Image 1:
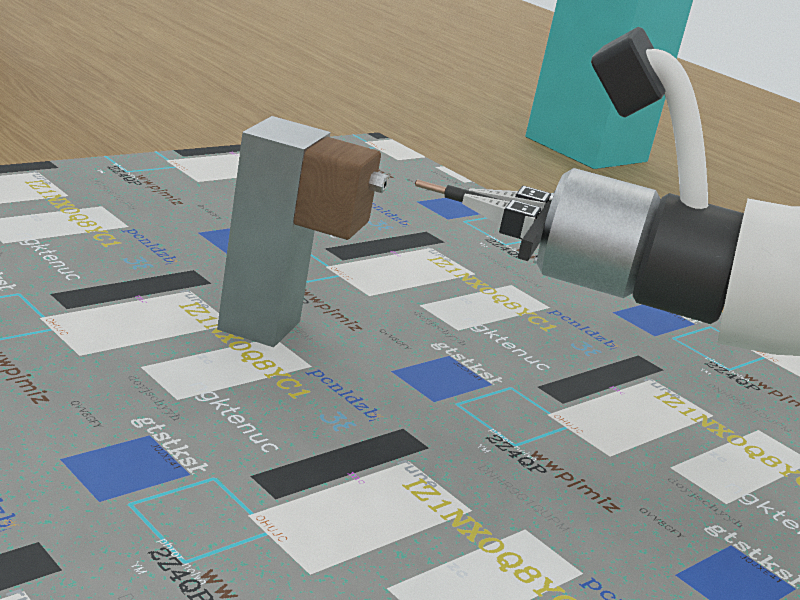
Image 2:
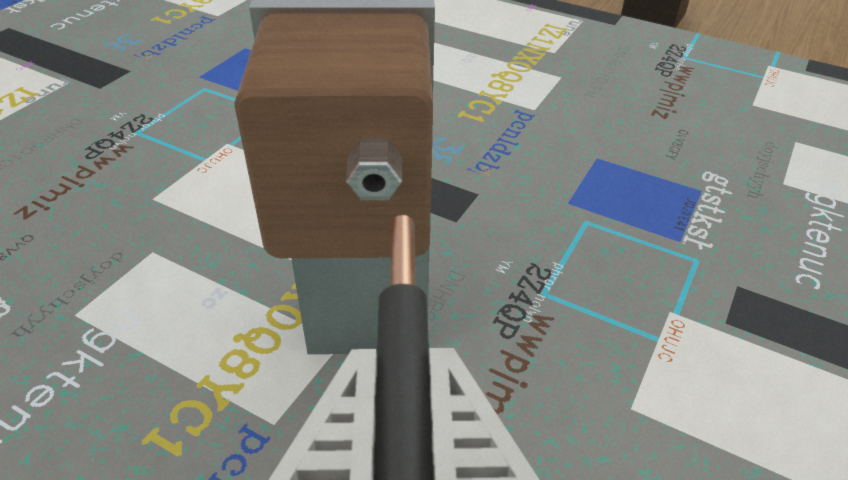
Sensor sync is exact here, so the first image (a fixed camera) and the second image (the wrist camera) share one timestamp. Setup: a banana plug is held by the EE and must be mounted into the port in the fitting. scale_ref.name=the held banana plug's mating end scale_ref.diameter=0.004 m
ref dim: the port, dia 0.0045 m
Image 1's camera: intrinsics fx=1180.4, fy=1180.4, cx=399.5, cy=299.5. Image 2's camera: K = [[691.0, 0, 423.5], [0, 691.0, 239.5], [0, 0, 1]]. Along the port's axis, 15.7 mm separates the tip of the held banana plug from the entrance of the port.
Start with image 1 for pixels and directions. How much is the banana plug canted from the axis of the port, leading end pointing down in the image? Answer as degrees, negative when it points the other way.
0

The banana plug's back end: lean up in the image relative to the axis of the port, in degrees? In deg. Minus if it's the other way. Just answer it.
0

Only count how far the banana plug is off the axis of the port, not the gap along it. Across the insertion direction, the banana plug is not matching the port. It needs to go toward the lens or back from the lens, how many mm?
Toward the lens, 4 mm.

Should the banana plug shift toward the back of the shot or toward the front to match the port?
Toward the front

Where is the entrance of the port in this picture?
[385, 184]

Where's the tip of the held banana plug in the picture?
[415, 182]

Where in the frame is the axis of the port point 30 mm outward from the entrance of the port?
[436, 198]

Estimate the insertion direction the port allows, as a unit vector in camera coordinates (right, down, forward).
[-0.94, -0.28, 0.21]

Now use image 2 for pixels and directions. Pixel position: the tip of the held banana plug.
[402, 221]

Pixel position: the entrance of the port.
[373, 182]

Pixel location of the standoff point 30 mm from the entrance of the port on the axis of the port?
[368, 299]

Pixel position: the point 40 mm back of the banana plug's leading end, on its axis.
[403, 427]

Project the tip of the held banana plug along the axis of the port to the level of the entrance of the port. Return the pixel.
[402, 166]

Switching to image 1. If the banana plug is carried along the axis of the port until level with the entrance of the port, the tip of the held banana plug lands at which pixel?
[389, 175]
